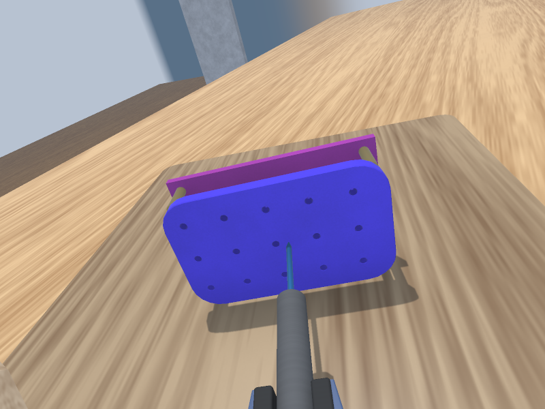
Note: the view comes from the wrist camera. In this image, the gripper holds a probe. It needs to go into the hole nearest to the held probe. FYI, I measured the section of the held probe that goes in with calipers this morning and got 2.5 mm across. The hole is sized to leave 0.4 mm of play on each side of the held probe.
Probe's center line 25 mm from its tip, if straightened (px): (290, 279)

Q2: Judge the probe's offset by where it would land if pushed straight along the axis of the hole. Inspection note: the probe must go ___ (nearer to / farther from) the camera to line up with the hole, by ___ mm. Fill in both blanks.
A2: Farther from, 1.2 mm
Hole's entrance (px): (275, 244)
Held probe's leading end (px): (288, 242)
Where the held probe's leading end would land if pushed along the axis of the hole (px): (288, 241)
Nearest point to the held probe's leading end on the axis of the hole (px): (275, 244)
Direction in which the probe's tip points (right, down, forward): [0.01, -0.51, 0.86]
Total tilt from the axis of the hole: 0 degrees
